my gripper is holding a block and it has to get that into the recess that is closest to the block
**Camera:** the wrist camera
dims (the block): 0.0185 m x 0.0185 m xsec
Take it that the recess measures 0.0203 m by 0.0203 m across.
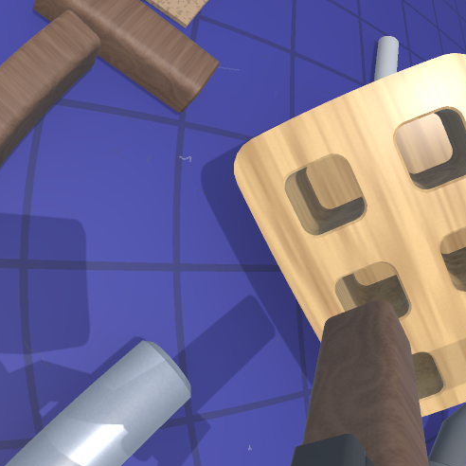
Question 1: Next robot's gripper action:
Swing the block's back end 2.3 degrees toward the viewer, pivoting on its tip. Move the block 0.8 mm to the right and 1.6 mm away from the viewer. Then guide it straight in.
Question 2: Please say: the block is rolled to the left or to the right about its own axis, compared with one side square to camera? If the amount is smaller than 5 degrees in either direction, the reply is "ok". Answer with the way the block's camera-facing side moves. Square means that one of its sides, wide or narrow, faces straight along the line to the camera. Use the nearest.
Left
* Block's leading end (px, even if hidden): (367, 335)
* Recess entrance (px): (372, 299)
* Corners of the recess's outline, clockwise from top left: (329, 283), (389, 259), (413, 313), (356, 334)
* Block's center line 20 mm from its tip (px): (367, 386)
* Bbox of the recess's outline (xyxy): [329, 259, 413, 334]
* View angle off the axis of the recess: 25.6 degrees
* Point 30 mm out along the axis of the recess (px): (370, 350)
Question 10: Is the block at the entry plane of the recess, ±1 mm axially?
No
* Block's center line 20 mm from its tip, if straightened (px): (365, 383)
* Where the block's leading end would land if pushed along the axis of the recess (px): (369, 294)
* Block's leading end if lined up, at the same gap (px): (370, 341)
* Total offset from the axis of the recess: 1.8 mm
